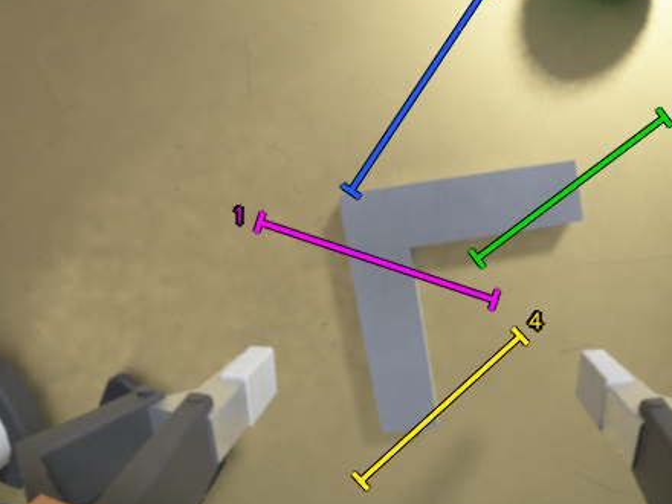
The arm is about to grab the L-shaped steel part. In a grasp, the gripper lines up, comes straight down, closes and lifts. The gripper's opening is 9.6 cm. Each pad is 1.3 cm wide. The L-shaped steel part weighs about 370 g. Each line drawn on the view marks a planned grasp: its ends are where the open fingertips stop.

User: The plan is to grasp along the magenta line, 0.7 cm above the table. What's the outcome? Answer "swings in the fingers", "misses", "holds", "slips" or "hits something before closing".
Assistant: holds
